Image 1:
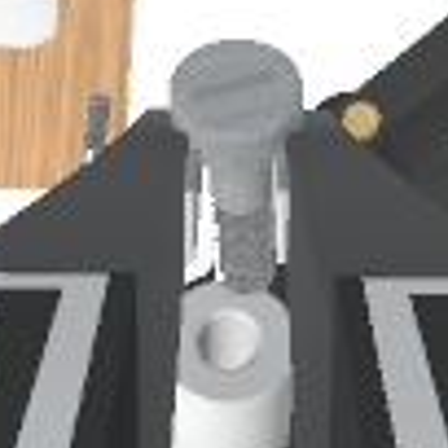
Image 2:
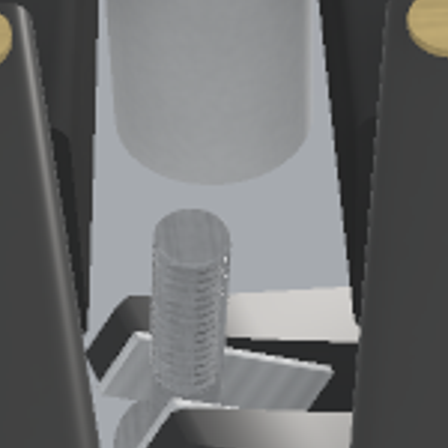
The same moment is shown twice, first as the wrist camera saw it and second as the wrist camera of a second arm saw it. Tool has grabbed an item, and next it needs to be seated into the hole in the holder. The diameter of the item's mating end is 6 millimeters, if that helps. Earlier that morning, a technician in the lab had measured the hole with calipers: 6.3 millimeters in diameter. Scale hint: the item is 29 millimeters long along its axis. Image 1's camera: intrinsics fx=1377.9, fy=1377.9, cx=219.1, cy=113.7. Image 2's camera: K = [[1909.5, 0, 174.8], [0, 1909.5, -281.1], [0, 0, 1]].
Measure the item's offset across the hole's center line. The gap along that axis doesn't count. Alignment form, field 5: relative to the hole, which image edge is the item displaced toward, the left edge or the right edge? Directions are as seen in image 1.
Right edge
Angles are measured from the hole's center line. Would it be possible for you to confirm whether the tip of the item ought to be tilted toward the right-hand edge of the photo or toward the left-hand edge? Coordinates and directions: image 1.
It ought to be tilted toward the left-hand edge.
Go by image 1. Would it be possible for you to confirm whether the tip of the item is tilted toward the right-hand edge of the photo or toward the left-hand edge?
It is tilted toward the right-hand edge.
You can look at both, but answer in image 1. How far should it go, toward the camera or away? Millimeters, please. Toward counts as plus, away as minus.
+2.9 mm
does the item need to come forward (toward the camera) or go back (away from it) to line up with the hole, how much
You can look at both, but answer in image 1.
forward, 2.9 mm
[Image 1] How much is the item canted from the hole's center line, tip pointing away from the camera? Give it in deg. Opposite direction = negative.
-3
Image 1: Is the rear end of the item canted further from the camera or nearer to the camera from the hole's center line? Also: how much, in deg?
further, 3 degrees
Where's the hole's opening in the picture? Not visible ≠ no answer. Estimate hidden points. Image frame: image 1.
(227, 339)
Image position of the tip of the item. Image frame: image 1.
(245, 272)
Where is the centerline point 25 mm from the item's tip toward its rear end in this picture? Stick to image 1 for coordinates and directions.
(237, 117)
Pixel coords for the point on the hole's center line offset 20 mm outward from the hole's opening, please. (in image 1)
(228, 244)
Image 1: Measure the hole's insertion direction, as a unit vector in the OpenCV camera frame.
[0.00, 0.58, 0.82]
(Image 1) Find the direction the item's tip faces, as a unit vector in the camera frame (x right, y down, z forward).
[0.04, 0.62, 0.78]
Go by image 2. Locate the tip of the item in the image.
(192, 235)
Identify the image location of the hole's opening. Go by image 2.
(213, 116)
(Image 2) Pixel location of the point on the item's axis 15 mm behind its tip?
(186, 367)
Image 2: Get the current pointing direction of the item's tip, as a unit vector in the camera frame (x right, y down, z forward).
[0.03, -0.84, -0.54]
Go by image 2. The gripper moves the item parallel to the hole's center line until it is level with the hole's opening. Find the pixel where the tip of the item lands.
(187, 143)
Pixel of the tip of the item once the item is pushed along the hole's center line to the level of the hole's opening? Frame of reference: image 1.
(244, 315)
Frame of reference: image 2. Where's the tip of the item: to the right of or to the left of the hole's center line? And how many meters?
left, 0.0020 m
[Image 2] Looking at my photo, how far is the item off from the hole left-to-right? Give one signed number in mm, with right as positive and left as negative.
-2.0 mm
